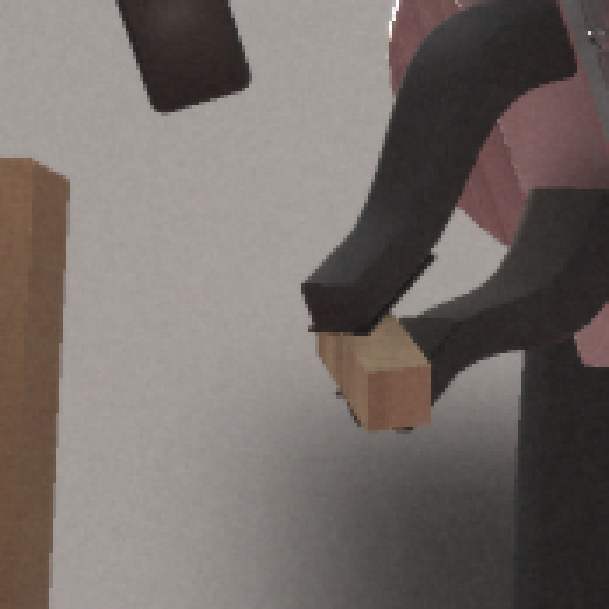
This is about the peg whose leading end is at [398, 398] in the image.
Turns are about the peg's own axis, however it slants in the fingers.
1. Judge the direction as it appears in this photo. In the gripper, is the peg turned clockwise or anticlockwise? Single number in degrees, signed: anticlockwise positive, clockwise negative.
-20
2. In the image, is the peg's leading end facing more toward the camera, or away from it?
Toward
